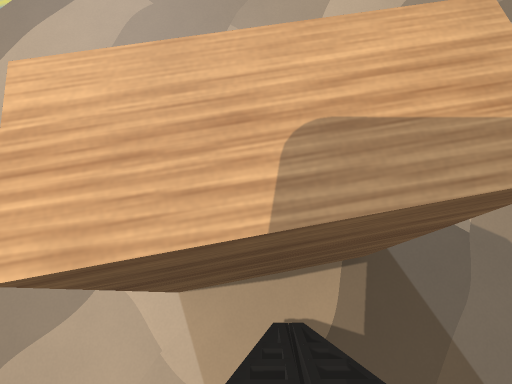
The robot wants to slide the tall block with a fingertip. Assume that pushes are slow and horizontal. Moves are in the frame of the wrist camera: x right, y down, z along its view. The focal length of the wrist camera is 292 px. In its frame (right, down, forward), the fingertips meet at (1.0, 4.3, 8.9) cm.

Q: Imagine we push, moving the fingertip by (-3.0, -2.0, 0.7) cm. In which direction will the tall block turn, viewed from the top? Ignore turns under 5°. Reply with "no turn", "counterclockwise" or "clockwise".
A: clockwise
